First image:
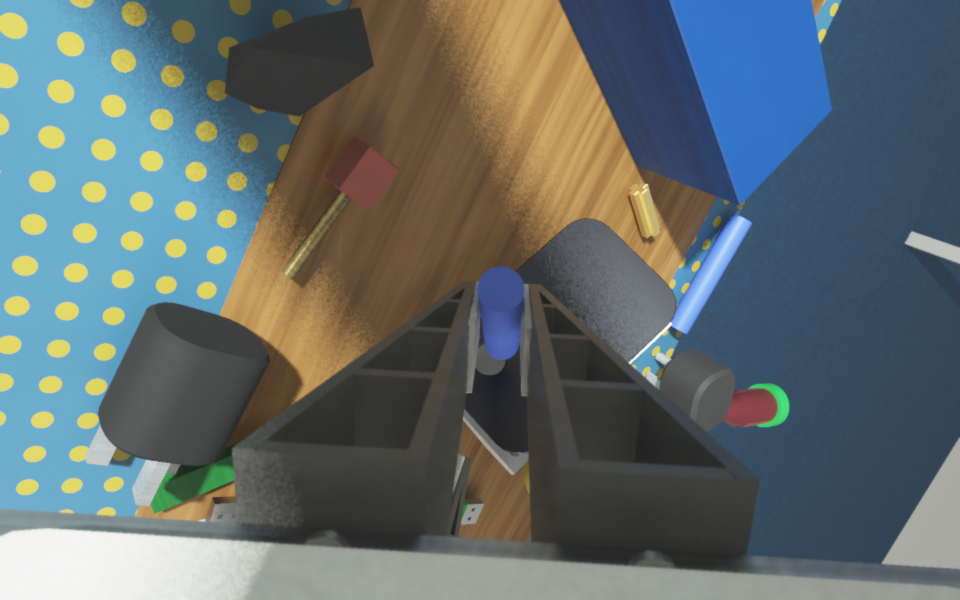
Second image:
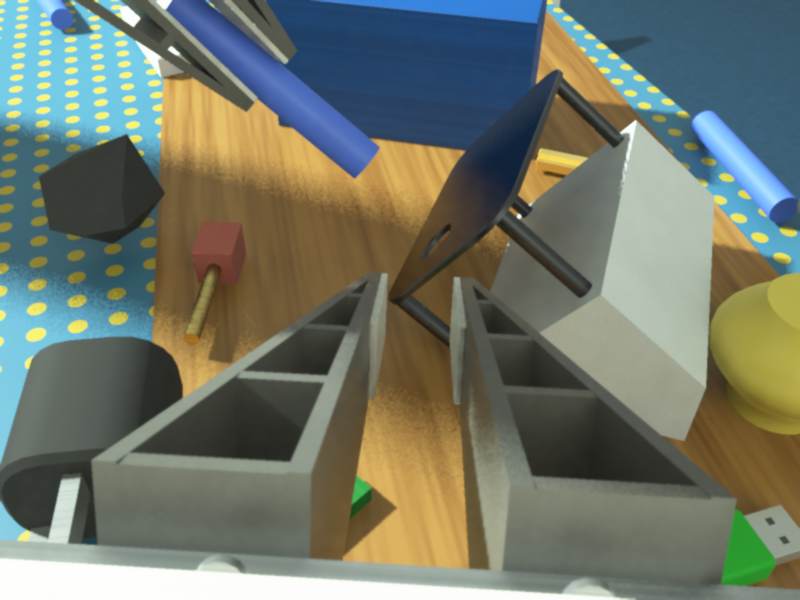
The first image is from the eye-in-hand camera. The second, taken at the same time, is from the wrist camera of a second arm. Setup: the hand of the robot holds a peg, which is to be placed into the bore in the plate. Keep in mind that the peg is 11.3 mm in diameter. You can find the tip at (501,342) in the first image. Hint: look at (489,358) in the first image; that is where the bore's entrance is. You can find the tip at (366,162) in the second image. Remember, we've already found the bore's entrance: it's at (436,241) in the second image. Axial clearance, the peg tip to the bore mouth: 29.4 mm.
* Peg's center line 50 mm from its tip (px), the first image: (501,304)
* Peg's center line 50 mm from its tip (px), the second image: (221,41)
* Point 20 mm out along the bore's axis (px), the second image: (383,196)
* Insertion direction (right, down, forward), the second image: [0.75, 0.62, 0.22]
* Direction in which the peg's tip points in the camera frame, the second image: [0.76, 0.61, 0.22]
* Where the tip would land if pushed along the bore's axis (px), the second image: (444,230)
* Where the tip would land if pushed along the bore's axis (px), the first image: (500,358)

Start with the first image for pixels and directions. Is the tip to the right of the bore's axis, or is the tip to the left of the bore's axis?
Right

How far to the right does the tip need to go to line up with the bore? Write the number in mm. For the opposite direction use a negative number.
-4.1

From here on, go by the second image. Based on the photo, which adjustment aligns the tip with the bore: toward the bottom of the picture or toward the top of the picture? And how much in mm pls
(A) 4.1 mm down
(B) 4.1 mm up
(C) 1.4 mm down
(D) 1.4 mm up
A

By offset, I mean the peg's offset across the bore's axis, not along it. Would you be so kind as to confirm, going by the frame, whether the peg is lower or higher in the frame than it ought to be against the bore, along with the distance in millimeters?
Higher, 4.1 mm
